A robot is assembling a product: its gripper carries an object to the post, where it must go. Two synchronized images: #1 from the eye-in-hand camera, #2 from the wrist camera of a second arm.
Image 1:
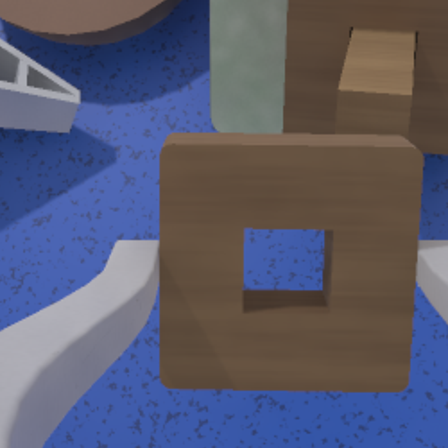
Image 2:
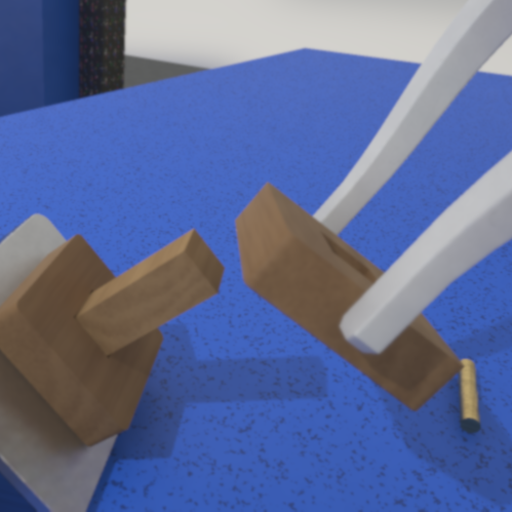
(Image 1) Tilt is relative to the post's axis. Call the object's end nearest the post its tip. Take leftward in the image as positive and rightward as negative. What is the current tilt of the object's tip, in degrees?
9°
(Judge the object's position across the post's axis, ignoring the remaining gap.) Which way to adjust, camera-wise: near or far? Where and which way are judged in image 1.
Near.
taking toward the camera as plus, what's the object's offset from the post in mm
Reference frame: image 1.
-18.1 mm
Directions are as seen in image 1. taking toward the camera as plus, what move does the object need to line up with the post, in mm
+18.1 mm
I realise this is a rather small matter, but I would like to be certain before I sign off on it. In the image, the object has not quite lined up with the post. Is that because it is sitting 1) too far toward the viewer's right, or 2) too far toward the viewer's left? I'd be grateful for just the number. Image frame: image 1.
2
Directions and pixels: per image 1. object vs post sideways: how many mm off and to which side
10.6 mm, left
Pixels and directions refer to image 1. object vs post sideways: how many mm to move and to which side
10.6 mm, right
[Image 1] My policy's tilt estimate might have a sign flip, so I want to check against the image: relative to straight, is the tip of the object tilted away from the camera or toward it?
The tip is tilted away from the camera.
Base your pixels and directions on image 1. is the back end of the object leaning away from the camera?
no
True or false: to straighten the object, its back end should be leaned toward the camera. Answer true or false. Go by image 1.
false
